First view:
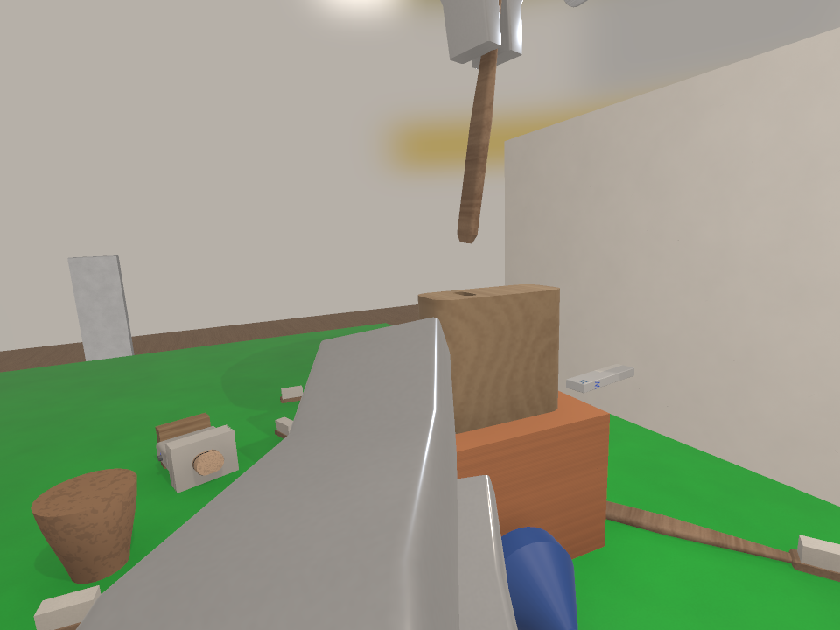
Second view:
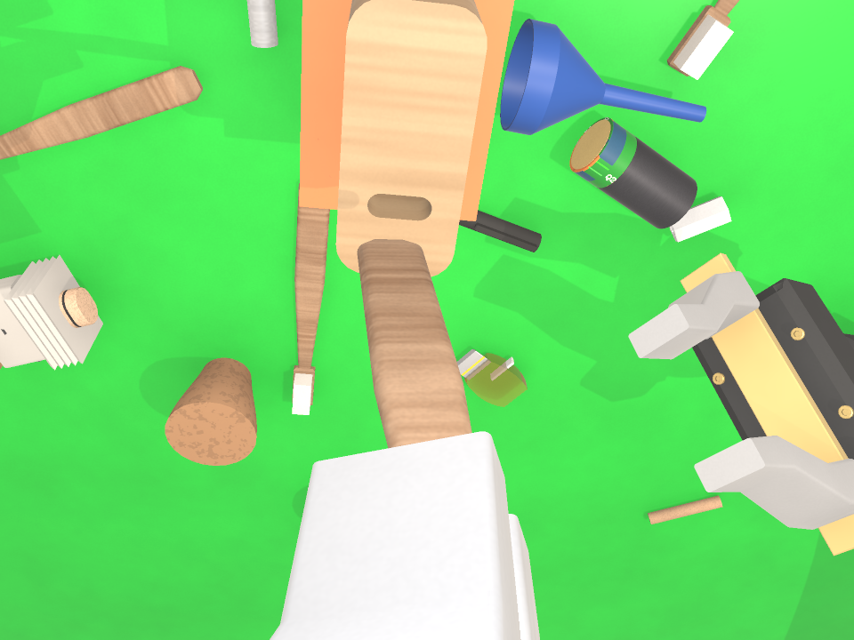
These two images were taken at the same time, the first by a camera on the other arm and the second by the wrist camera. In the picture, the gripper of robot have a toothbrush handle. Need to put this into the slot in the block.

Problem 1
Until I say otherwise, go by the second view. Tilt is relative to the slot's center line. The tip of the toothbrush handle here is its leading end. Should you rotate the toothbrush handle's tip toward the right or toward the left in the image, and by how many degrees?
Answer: Toward the right, 5°
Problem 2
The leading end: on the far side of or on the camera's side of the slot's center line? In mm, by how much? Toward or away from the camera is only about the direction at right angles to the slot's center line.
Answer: Camera's side, 3.3 mm
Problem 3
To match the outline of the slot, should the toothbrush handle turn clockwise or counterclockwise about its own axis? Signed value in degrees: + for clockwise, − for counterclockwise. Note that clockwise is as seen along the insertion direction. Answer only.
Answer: 1
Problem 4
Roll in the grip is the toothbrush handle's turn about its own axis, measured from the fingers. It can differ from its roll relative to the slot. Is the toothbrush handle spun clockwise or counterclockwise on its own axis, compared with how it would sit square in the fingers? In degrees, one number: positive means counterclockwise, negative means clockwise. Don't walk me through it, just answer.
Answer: -21
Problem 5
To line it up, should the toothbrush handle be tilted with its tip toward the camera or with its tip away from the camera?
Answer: Tilt it 6° with its tip toward the camera.
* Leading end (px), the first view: (465, 242)
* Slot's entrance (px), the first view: (464, 293)
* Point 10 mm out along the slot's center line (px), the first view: (463, 273)
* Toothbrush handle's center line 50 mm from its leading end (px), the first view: (479, 132)
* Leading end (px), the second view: (388, 245)
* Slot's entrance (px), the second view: (399, 207)
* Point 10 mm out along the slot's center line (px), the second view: (400, 227)
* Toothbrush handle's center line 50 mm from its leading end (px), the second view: (415, 371)
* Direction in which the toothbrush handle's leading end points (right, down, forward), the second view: [-0.13, -0.50, 0.86]
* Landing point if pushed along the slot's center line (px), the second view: (388, 195)
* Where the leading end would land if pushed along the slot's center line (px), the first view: (466, 292)
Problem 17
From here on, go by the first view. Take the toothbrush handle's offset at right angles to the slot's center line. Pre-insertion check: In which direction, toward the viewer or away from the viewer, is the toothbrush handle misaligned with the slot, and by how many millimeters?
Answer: Away from the viewer, 4.1 mm
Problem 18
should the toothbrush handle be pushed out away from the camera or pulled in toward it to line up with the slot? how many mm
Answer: pulled in toward the camera, 4.1 mm
